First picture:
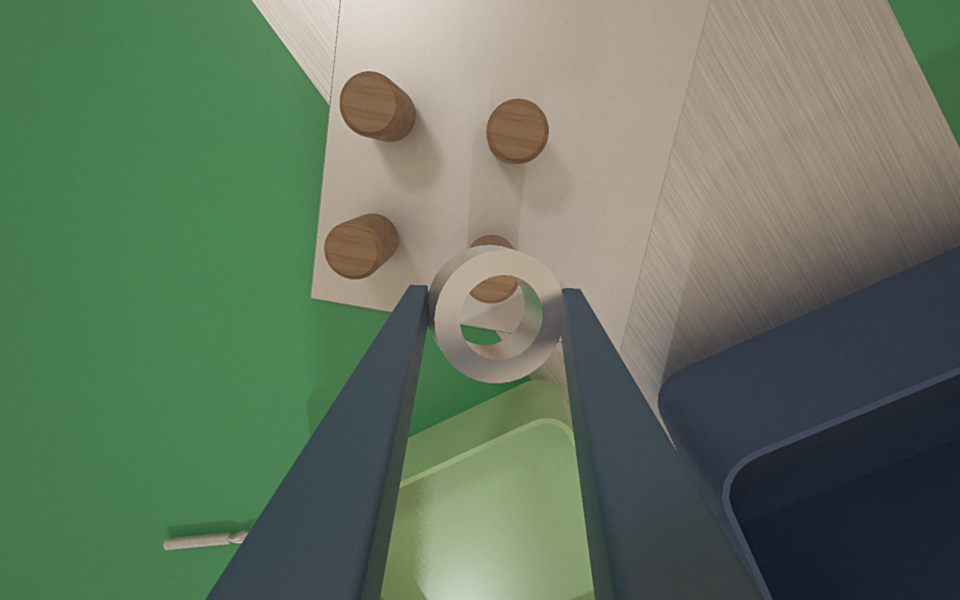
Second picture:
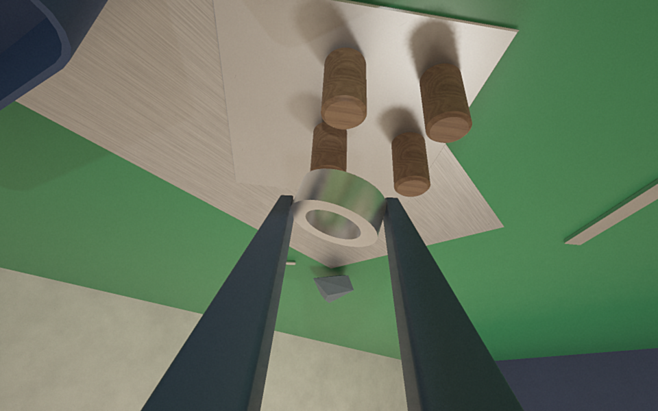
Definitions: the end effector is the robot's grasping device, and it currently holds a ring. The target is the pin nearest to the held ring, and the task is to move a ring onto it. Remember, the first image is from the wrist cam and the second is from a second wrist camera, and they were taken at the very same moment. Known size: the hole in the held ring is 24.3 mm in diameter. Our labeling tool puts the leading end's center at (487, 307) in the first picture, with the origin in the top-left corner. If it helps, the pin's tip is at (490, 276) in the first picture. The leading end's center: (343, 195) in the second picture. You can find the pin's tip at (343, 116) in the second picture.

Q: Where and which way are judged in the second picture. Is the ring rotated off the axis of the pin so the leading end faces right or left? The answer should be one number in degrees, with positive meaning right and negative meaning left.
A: 16

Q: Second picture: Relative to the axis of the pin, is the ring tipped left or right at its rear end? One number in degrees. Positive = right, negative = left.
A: -16

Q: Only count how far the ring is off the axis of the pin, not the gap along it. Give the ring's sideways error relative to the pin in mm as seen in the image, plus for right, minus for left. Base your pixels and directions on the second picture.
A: +0.9 mm

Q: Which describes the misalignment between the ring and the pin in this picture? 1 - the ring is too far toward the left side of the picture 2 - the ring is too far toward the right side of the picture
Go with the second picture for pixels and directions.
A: 2

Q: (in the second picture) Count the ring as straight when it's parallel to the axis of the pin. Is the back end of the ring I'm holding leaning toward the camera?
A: No.

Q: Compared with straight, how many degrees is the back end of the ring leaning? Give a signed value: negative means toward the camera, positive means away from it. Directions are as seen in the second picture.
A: +3°
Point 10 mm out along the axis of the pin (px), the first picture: (490, 281)
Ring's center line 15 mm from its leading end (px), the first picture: (501, 317)
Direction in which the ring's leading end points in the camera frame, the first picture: [-0.26, -0.19, 0.95]
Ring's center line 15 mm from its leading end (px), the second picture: (332, 225)
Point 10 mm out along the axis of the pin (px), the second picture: (343, 130)
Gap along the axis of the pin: 47.2 mm
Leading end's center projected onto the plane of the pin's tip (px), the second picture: (345, 116)
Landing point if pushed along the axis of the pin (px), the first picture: (488, 276)
